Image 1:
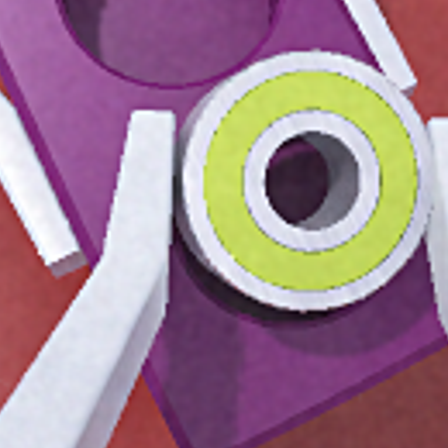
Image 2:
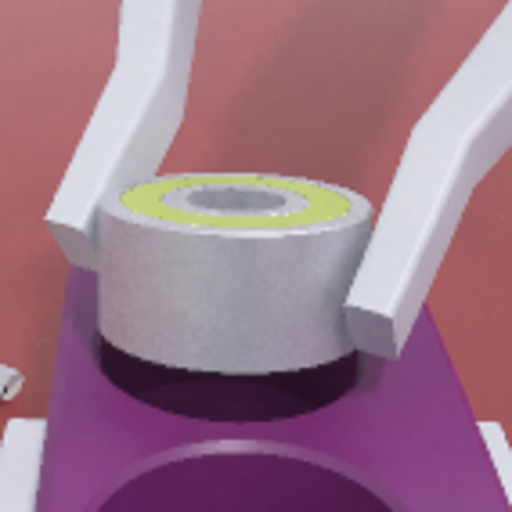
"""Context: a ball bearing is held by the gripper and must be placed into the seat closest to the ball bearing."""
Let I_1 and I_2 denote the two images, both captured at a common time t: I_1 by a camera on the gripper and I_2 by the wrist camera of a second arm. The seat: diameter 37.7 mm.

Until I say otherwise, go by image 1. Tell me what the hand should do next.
Swing the ball bearing's rear end 5 deg to the left and 9 deg toward the top of the picture, pivoting on its leading end. Shift the ball bearing 1 mm to the right and 3 mm toward the bottom of the picture. Then slide it straight in.
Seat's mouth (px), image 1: [290, 205]
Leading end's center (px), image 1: [286, 180]
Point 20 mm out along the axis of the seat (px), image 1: [309, 187]
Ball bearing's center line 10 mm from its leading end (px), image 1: [300, 180]
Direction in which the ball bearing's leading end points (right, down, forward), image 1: [-0.05, 0.16, 0.99]
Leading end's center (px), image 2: [231, 324]
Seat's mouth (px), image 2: [230, 344]
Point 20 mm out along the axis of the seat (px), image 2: [236, 216]
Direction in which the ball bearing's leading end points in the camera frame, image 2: [0.02, 0.95, 0.30]
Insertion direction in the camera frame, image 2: [0.03, 0.88, 0.47]
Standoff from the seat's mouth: 5 mm
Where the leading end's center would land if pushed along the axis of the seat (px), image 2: [229, 357]
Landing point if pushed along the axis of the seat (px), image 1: [282, 185]
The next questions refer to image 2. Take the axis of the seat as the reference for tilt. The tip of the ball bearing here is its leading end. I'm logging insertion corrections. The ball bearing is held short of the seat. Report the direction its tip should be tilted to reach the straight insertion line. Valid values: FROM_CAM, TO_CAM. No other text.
FROM_CAM
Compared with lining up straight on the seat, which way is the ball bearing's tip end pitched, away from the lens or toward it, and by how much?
Toward the lens, 10°
